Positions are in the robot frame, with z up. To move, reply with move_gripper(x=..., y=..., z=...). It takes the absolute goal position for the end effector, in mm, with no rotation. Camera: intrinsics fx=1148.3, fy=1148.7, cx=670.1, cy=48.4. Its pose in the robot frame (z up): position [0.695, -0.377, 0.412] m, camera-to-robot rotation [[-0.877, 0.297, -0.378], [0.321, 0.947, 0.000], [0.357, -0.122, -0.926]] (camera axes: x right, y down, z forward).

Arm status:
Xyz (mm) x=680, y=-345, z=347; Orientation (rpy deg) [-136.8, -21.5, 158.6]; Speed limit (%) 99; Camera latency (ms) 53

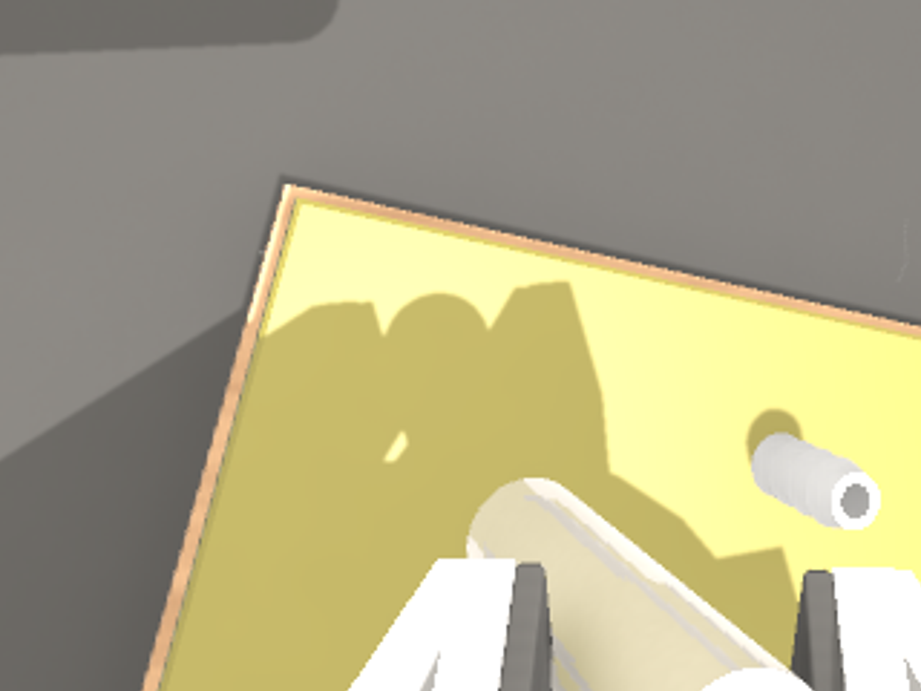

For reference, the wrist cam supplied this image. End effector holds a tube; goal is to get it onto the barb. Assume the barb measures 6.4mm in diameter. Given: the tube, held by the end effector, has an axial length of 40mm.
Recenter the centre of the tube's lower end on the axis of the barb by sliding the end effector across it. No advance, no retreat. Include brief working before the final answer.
Now at x=680, y=-345, z=347
Move by x=-29, y=12, z=0
x: 680 - 29 = 651
y: -345 + 12 = -333
z: 347 + 0 = 347
Final answer: move_gripper(x=651, y=-333, z=347)

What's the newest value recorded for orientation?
[-136.8, -21.5, 158.6]
